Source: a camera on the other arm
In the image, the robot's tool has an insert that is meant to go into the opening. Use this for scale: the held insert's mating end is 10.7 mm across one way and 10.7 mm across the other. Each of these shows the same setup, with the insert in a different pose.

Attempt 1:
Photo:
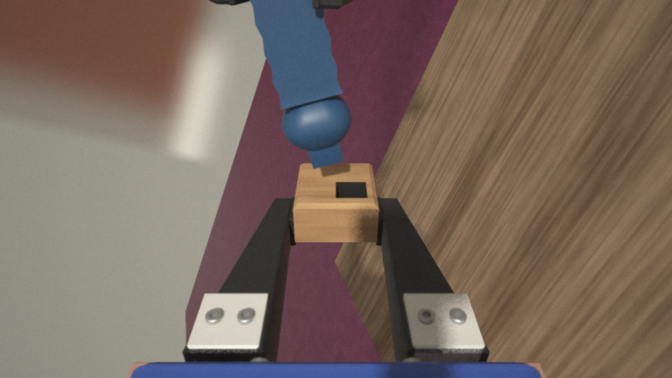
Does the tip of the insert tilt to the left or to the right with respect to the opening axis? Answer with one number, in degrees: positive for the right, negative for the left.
12
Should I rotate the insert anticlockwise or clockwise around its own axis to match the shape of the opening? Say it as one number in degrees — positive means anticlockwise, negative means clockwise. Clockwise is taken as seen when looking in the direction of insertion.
-9
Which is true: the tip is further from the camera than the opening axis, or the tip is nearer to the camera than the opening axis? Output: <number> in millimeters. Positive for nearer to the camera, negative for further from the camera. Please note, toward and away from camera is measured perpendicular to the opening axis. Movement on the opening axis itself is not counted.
0.1
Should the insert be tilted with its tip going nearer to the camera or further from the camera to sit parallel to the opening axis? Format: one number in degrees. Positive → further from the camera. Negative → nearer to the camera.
-1
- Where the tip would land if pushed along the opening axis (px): (326, 189)

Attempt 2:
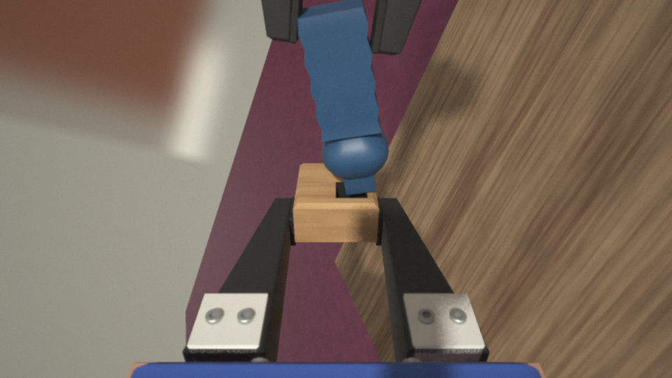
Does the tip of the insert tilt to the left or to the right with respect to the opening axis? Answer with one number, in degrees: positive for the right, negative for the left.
10
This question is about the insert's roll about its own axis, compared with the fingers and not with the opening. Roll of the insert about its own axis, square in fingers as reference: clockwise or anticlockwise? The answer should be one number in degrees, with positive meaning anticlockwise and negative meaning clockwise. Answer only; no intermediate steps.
1
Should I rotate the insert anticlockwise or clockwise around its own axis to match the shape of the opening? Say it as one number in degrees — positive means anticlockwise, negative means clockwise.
1
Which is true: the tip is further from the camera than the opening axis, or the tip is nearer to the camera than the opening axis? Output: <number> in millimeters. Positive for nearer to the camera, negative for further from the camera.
-1.1
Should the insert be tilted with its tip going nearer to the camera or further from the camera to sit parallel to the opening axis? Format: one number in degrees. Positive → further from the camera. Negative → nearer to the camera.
-4
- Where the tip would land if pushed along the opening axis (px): (360, 188)

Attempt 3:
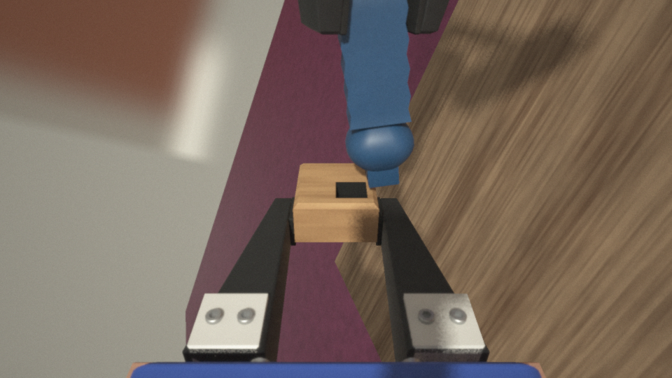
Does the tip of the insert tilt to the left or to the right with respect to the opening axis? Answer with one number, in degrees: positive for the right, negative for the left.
7
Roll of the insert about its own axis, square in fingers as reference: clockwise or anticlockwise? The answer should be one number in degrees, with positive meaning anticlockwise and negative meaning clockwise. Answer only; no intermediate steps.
-23
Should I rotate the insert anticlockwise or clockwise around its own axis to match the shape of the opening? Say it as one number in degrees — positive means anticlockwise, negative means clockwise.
-3
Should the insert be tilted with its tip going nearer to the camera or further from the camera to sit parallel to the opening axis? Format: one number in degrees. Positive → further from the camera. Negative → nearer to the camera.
-1
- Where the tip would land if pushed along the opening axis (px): (381, 189)

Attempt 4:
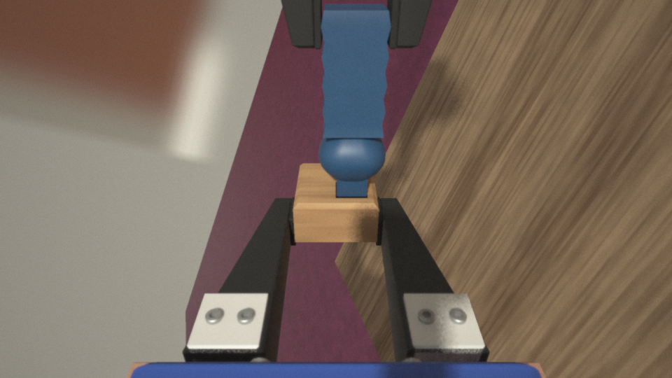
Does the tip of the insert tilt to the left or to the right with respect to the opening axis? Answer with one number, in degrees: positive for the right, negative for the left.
0
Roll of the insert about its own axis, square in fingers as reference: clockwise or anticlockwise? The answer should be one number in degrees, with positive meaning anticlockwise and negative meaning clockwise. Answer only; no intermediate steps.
0
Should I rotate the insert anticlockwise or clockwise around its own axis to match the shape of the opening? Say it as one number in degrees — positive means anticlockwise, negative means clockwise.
0
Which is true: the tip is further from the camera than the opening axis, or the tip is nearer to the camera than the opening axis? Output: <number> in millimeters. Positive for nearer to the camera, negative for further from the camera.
0.0
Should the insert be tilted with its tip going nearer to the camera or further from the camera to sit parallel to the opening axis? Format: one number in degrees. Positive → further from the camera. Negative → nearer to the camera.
0
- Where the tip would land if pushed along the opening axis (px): (351, 189)

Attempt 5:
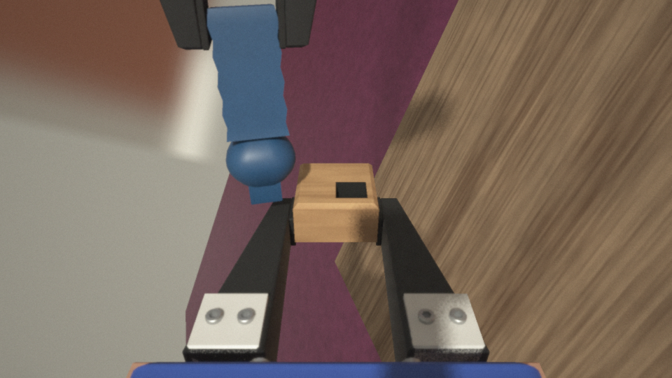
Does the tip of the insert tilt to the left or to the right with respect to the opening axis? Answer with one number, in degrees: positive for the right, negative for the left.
2
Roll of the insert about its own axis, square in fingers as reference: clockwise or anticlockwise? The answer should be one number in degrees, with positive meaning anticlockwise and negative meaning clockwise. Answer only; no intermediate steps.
2
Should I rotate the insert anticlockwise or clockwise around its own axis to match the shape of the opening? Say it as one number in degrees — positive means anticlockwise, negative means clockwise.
-12
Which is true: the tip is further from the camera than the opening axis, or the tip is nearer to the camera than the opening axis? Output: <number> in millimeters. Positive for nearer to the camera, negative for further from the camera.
3.6
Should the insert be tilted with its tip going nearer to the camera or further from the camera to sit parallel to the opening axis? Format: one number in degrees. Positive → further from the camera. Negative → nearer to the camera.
5
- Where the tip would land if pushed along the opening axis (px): (266, 198)

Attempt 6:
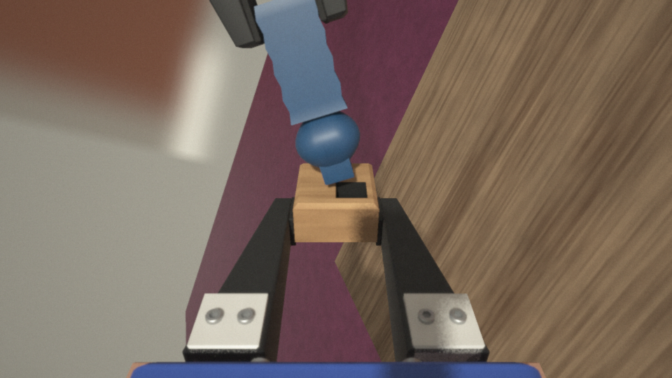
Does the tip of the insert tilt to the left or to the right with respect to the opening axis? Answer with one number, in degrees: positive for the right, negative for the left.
17
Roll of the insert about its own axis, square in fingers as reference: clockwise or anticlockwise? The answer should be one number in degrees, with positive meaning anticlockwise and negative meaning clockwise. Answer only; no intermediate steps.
4
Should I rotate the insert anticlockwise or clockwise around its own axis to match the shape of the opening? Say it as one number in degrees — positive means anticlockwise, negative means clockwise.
-3
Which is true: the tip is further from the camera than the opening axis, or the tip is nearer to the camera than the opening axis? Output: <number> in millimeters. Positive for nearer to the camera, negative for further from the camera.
-1.2
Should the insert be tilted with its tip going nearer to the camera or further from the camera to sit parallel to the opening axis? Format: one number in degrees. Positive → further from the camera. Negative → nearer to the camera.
13
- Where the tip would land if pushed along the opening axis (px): (339, 187)

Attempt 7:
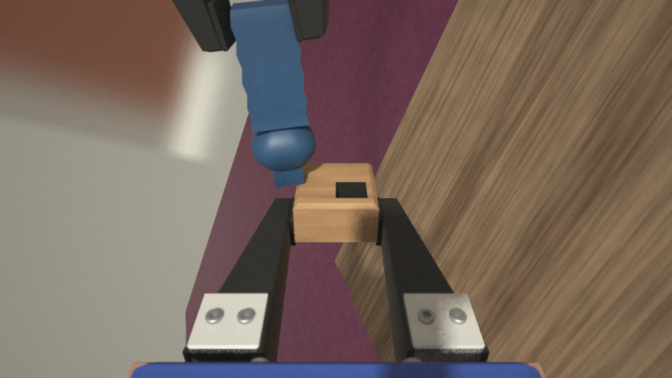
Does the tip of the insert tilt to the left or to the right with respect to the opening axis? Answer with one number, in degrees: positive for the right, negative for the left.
4
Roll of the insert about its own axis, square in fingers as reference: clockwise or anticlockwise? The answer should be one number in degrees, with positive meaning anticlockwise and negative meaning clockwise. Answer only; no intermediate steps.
17
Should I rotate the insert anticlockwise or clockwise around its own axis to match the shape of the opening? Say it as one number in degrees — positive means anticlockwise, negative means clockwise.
-9
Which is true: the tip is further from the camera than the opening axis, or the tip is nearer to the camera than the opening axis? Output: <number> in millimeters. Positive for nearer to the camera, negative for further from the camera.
-8.2
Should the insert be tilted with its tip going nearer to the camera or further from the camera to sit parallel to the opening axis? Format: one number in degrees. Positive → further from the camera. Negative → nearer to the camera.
-1
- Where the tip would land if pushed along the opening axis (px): (289, 180)

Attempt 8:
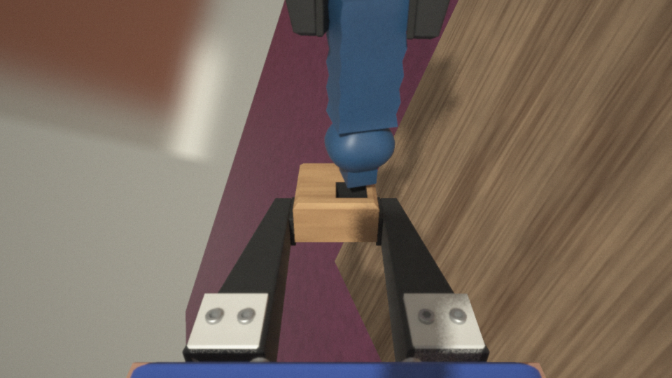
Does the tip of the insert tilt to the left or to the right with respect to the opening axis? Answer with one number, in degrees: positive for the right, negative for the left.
-1
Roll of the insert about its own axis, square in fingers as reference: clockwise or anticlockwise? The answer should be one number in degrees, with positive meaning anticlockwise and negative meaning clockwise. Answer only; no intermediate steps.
23
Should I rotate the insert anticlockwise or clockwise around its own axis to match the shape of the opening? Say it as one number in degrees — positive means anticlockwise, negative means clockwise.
-15
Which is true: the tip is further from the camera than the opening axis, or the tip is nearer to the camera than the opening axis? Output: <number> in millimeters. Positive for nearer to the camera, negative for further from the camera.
-0.2
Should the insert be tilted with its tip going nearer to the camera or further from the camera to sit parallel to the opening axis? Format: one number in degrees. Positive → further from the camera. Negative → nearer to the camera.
-7
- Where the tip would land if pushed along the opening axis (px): (357, 189)
